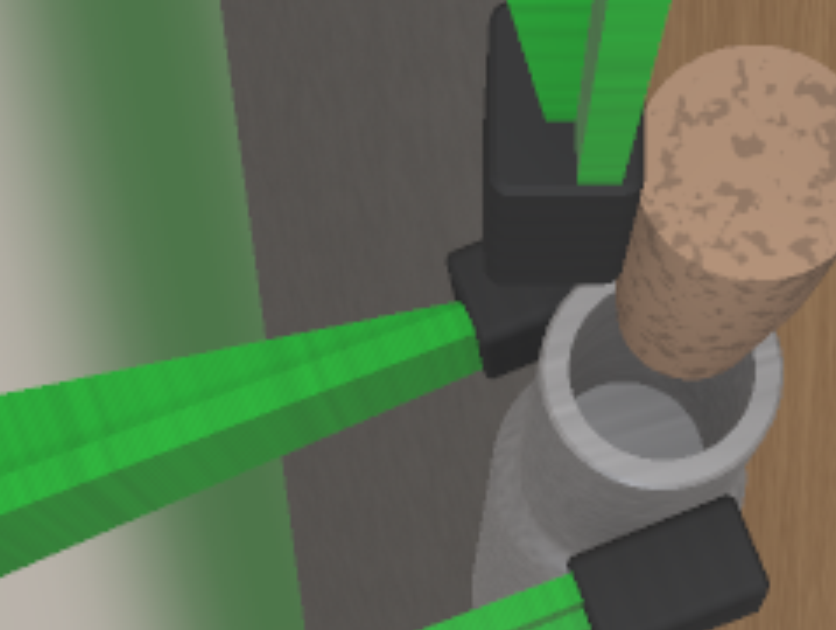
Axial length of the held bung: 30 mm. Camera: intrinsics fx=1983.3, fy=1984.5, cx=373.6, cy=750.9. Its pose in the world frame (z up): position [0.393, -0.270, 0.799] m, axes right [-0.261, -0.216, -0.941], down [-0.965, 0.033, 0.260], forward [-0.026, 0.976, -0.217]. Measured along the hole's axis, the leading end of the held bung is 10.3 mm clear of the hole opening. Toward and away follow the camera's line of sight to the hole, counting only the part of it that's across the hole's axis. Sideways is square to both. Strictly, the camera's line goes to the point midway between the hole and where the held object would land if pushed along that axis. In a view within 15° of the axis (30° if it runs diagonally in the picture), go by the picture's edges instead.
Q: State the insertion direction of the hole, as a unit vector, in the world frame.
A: [-0.14, 0.97, -0.20]
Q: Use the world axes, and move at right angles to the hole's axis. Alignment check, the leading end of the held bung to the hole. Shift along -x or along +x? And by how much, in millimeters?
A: 1.6 mm -x
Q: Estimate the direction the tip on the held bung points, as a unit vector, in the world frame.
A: [-0.13, 0.97, -0.20]
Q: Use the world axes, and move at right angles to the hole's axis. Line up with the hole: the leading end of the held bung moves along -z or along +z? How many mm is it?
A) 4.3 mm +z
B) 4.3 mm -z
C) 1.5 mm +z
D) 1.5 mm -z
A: C
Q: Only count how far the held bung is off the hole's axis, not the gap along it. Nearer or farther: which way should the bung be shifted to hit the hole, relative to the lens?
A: Nearer
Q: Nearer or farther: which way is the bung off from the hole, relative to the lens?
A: Farther
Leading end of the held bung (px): (689, 308)
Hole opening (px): (662, 369)
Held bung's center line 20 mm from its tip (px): (730, 218)
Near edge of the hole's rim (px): (626, 453)
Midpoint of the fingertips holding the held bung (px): (735, 197)
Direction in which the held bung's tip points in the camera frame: [0.01, 0.11, 0.99]
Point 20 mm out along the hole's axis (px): (695, 290)
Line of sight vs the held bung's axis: 20 deg
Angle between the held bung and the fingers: 2 deg
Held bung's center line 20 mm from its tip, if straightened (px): (728, 215)
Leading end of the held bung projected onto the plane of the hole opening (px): (672, 348)
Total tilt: 1 deg
